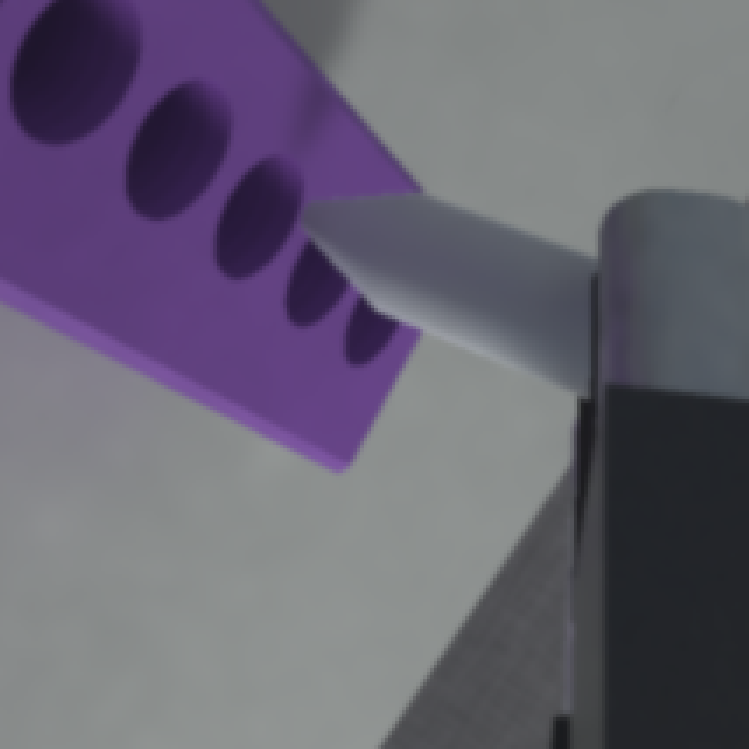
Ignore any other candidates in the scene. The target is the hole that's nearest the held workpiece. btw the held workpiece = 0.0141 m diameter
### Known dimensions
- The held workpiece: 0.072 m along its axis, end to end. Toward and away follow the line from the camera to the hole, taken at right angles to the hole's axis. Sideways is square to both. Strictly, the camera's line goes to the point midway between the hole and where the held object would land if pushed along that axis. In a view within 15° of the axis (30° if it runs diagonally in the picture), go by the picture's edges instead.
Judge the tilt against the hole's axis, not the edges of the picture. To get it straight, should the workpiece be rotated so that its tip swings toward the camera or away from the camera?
Away from the camera
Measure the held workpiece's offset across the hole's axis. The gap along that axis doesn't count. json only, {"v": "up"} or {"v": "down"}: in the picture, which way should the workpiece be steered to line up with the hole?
{"v": "down"}
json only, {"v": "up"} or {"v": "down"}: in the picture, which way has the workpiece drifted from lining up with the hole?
{"v": "up"}
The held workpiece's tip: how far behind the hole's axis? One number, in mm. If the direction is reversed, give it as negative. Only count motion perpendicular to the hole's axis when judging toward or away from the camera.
2
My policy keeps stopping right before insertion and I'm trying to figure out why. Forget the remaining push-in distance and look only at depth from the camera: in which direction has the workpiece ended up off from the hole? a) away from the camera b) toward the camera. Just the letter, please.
a
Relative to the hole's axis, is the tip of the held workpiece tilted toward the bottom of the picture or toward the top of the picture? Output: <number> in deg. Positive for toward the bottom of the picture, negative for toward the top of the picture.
4
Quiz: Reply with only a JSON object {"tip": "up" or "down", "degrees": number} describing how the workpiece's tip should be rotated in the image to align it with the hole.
{"tip": "up", "degrees": 4}
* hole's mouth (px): (260, 216)
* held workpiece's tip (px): (309, 214)
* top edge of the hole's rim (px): (291, 156)
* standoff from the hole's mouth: 4 mm
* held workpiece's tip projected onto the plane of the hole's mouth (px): (280, 200)
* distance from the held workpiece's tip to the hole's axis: 4 mm
